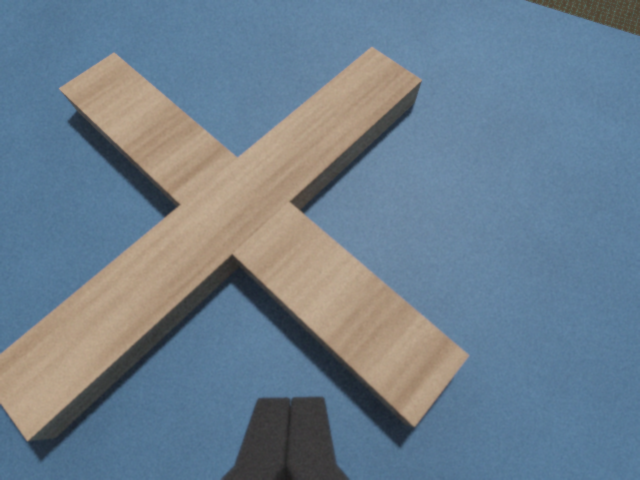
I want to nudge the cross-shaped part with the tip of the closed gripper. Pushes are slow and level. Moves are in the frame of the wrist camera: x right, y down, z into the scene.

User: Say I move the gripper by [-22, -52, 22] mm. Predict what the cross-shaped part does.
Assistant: It slides along with almost no turn.

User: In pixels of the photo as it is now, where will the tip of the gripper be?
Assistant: [229, 225]
